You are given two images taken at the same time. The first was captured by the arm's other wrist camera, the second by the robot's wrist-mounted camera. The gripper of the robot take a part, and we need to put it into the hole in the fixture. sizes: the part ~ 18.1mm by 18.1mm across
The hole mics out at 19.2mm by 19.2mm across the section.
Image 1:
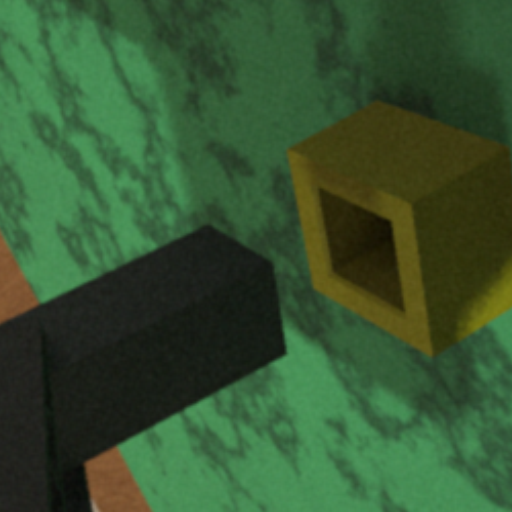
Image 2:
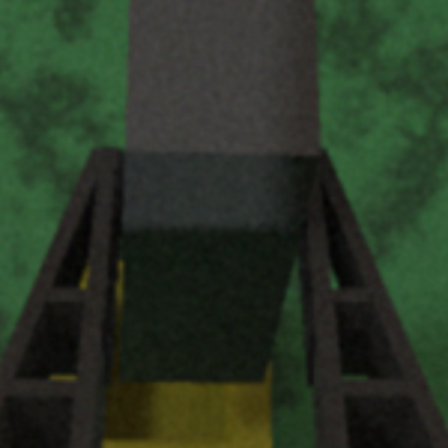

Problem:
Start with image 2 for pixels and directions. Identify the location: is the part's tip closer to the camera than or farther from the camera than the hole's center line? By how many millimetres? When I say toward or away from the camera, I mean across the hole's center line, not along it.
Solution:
0.4 mm closer
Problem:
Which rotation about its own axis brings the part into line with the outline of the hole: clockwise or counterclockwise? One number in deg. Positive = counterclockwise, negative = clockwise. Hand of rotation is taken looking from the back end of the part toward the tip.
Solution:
0
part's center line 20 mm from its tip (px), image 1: [148, 338]
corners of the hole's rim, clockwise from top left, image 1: [313, 187], [389, 223], [403, 315], [329, 274]
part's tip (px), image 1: [247, 287]
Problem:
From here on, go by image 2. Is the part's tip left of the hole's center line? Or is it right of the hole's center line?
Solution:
right
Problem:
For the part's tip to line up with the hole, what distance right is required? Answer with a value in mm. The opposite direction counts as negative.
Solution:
-5.0
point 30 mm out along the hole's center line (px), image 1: [222, 329]
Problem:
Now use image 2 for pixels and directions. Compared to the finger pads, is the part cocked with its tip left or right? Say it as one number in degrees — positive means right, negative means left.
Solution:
-3
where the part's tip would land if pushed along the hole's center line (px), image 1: [353, 226]
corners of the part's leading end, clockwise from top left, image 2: [122, 243], [261, 246], [263, 384], [118, 381]
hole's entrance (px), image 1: [357, 250]
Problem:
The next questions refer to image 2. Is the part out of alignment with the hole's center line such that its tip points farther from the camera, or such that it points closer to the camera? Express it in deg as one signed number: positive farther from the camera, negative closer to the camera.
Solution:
0
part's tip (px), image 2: [191, 312]
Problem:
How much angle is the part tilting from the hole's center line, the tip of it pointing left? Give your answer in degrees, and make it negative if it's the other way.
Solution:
3
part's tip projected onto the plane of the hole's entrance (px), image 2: [193, 369]
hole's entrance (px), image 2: [156, 369]
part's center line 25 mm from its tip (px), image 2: [201, 237]
